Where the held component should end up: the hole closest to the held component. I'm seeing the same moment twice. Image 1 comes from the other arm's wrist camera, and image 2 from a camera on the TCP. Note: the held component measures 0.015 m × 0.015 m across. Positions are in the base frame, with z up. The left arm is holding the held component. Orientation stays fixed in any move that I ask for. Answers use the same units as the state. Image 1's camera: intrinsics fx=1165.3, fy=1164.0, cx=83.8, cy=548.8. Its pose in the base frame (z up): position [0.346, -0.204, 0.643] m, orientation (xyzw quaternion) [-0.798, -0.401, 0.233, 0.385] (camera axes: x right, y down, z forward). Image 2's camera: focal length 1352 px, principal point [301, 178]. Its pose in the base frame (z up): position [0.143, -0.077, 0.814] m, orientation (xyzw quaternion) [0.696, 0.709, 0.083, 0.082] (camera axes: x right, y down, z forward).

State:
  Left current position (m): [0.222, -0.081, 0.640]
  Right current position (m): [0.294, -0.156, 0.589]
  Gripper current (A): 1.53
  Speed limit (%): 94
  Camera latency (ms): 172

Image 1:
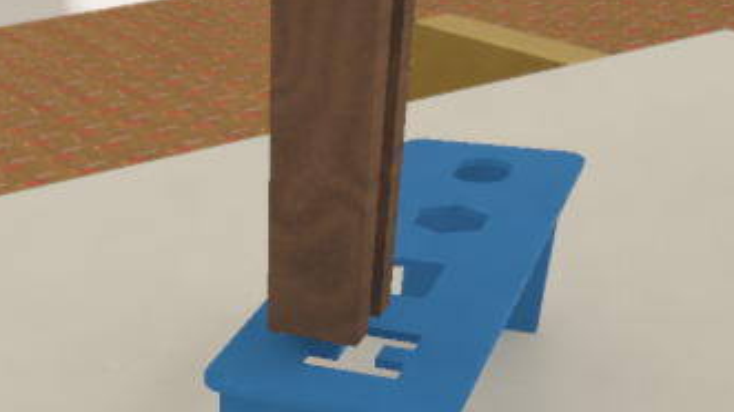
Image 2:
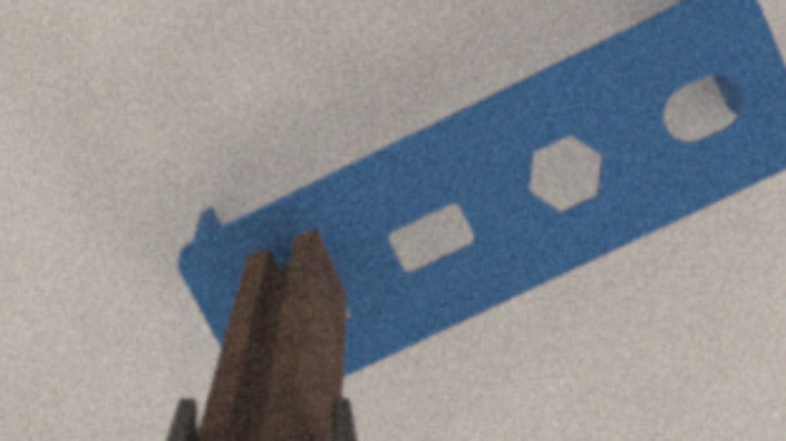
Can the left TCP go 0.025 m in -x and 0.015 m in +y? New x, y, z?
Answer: [0.197, -0.066, 0.640]
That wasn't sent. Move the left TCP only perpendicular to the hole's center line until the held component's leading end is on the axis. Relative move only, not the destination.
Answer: [0.007, 0.001, 0.000]
